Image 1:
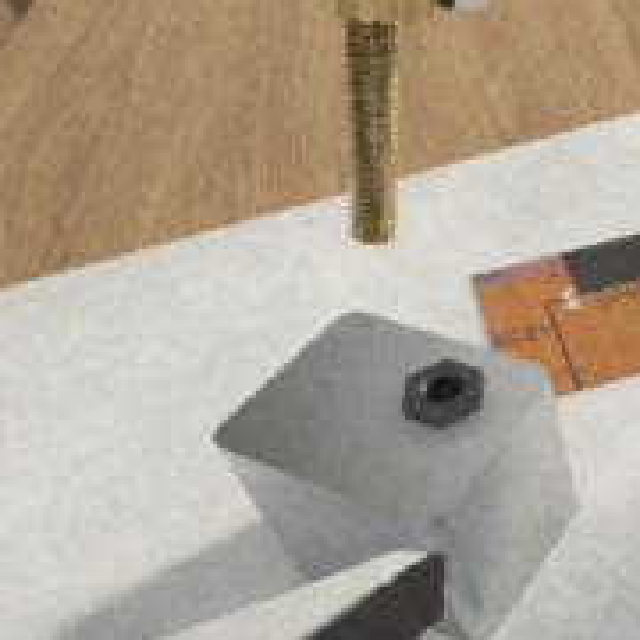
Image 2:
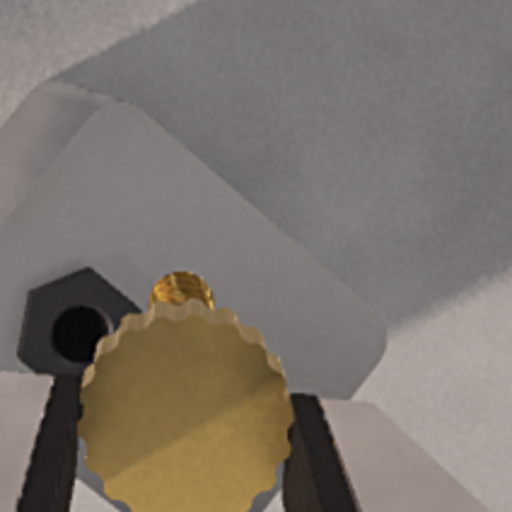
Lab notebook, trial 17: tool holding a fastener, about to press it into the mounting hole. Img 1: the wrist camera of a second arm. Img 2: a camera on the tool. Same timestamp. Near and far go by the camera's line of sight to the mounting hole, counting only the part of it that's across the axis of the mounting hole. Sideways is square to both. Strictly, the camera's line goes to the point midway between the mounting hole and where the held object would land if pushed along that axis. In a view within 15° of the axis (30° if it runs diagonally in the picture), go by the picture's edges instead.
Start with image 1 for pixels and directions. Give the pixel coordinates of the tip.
(373, 234)
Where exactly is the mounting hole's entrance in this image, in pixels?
(442, 388)
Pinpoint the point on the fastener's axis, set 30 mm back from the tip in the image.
(370, 11)
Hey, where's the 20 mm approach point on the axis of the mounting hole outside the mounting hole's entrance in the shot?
(411, 300)
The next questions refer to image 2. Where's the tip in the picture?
(181, 302)
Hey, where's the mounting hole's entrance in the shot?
(81, 335)
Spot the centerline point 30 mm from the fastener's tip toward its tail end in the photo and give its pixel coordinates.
(184, 395)
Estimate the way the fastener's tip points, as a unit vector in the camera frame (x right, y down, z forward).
[0.04, -0.06, 1.00]
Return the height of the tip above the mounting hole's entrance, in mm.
41.8 mm
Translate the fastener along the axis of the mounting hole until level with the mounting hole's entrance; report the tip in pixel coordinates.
(81, 224)
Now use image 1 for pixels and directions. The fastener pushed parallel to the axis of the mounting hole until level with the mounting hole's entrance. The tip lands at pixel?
(448, 440)
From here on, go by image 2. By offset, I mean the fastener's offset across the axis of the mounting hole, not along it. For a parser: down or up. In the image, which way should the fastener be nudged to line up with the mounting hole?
down
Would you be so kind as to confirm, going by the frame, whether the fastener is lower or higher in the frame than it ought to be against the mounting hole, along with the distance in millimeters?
Higher, 13.1 mm
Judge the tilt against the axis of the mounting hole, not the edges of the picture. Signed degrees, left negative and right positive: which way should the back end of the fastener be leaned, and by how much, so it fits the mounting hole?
+16°
